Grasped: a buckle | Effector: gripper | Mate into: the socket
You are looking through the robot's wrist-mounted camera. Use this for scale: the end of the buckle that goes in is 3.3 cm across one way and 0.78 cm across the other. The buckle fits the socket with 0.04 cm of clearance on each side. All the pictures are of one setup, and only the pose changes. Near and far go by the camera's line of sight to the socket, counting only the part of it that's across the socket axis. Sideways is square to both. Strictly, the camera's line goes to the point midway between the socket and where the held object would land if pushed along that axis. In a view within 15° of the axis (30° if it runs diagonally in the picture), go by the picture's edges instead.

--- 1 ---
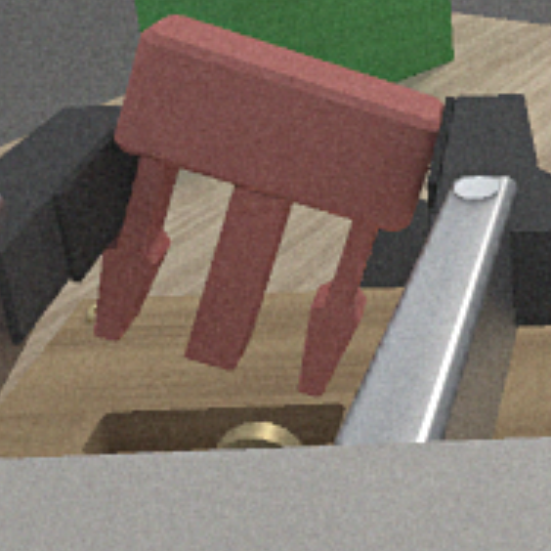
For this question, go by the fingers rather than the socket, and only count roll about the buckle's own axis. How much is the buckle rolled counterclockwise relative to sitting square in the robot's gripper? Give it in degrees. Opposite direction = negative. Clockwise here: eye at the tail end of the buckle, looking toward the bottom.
1

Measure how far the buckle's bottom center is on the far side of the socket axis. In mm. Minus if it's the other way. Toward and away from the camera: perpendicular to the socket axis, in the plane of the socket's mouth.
-2
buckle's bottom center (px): [217, 350]
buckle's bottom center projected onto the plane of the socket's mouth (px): [230, 432]

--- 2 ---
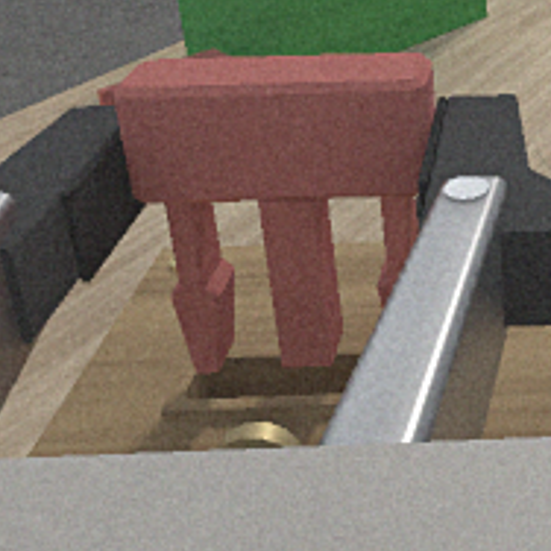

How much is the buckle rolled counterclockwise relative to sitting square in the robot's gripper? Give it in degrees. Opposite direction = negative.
0

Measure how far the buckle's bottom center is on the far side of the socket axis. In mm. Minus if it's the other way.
0

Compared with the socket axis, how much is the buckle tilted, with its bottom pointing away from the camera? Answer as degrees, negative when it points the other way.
0
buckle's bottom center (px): [314, 350]
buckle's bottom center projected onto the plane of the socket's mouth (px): [317, 373]

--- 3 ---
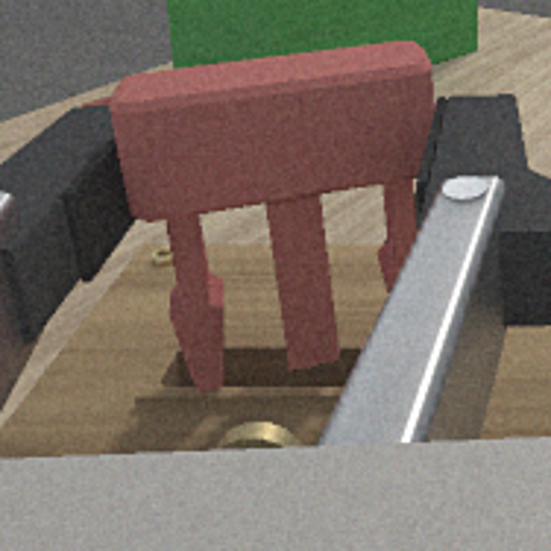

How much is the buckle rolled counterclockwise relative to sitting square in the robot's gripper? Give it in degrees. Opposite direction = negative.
16

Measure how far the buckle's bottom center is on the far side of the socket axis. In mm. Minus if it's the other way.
1

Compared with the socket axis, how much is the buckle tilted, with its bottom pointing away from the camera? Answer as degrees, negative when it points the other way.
3
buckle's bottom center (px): [313, 350]
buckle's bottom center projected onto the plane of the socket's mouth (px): [313, 357]

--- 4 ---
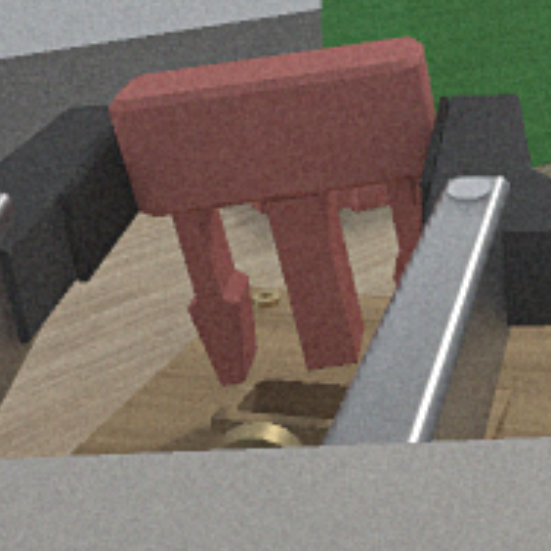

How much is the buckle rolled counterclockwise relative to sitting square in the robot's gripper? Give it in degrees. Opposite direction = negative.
3

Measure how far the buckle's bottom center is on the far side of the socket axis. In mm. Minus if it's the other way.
1

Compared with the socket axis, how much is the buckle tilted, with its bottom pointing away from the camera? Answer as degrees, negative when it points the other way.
6
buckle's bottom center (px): [337, 351]
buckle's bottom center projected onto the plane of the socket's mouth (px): [339, 401]
